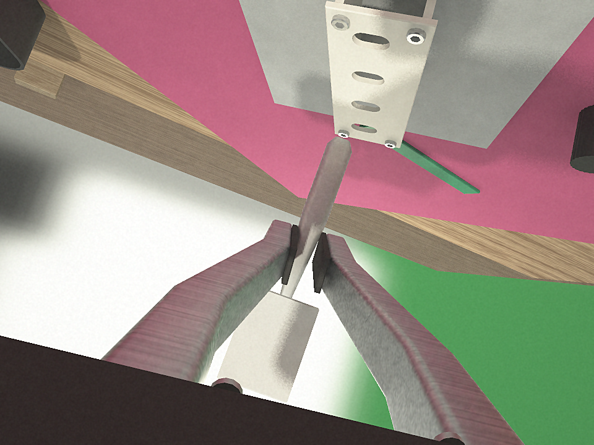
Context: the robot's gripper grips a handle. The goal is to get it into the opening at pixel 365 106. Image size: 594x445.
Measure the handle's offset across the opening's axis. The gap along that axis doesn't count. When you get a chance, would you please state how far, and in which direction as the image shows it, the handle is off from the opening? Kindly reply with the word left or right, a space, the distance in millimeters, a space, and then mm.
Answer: left 6 mm
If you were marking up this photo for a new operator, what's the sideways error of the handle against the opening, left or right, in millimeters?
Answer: Left, 6 mm
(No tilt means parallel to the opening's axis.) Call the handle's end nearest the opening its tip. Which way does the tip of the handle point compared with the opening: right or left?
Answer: Right
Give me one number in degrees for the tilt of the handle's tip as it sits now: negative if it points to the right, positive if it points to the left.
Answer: -4°
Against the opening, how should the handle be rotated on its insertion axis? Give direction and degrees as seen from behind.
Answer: Anticlockwise 13°
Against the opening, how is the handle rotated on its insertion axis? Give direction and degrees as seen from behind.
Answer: Clockwise 13°
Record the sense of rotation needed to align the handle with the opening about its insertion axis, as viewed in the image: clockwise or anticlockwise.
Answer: anticlockwise
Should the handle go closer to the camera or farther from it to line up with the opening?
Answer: Farther
